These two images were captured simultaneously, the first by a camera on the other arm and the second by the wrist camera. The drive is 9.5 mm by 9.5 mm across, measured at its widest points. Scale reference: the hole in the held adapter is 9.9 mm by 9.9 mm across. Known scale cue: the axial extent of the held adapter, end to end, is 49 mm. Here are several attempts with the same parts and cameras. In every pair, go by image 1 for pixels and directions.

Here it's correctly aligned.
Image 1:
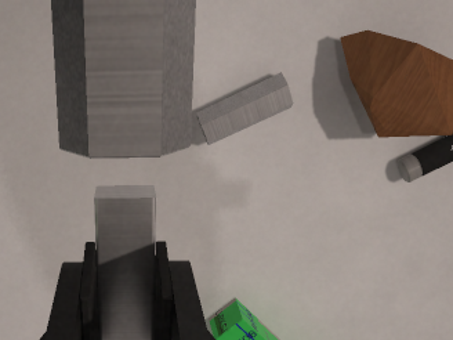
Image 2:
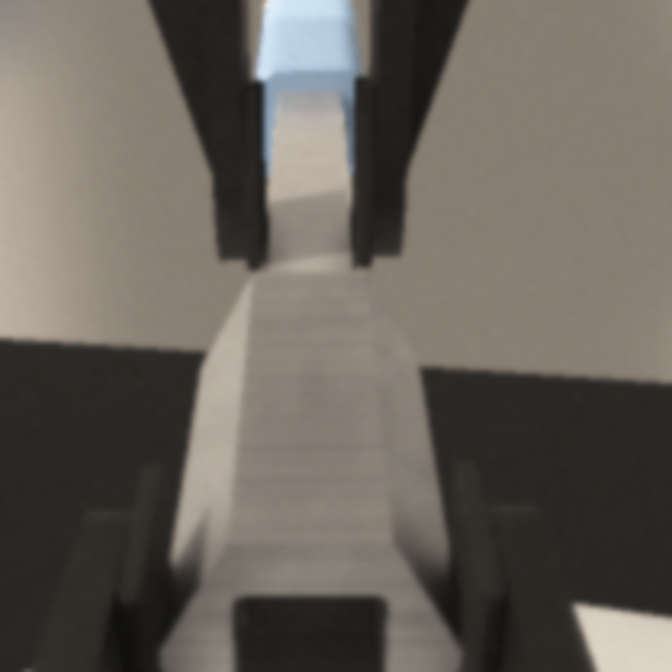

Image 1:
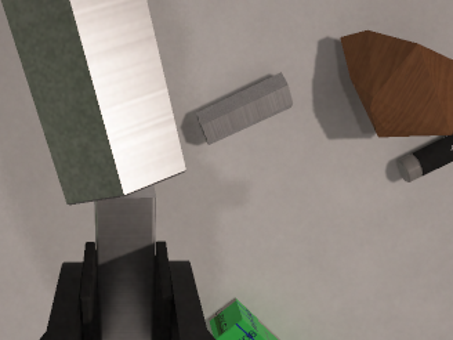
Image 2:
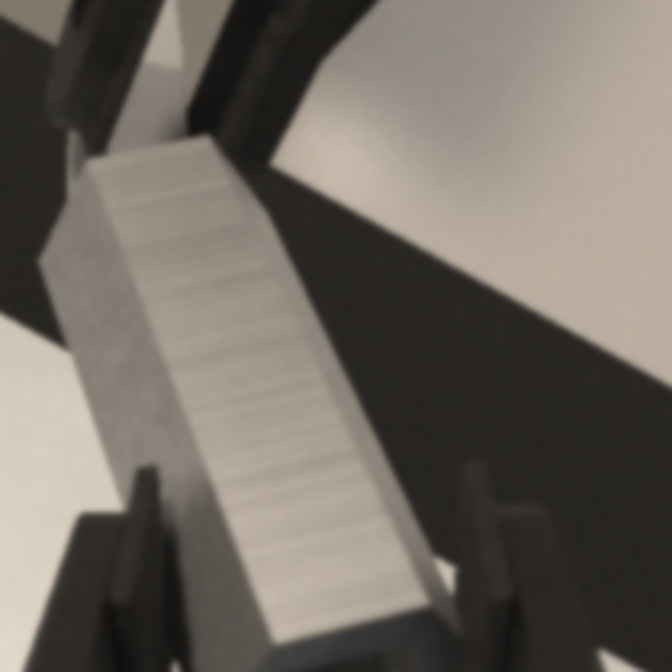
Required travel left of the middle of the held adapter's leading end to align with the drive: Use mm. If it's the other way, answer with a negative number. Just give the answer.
0
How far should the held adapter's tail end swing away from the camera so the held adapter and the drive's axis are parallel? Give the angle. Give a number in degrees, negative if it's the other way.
-1
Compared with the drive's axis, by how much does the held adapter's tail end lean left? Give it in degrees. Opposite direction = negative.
15
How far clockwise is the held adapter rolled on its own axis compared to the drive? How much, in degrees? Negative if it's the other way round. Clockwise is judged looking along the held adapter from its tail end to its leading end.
-28

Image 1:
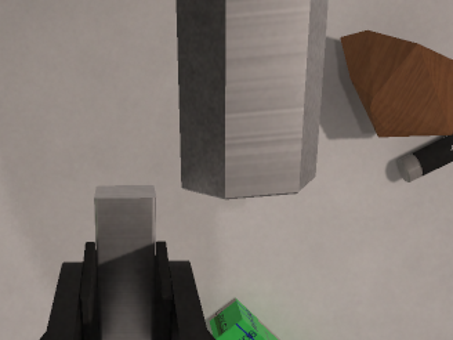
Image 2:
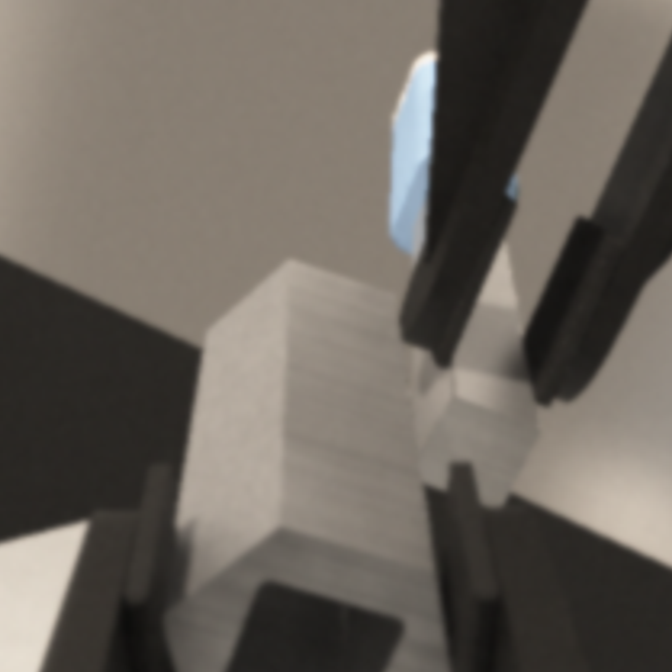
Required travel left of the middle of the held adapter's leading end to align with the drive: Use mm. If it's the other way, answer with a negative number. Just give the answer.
19
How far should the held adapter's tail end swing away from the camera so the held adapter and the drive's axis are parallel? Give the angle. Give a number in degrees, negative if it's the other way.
1
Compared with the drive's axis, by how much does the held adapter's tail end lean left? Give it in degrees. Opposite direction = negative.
4
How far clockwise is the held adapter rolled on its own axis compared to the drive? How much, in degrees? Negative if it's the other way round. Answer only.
-1

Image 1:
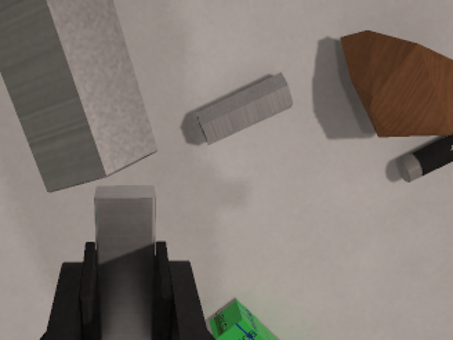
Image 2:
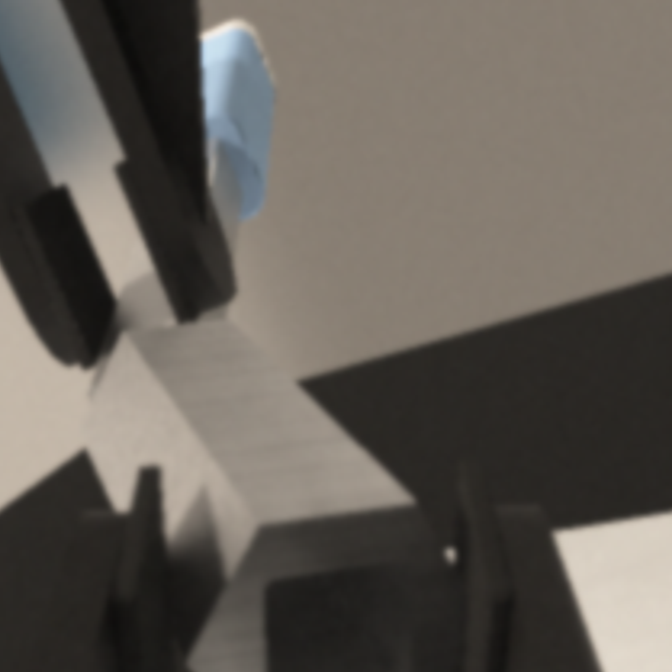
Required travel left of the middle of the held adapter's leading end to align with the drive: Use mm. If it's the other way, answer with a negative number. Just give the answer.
-4
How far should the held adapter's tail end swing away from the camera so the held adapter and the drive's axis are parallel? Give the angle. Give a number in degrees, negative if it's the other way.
0
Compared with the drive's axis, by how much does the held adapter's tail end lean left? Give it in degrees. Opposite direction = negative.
18
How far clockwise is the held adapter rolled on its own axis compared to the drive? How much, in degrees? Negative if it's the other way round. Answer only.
21
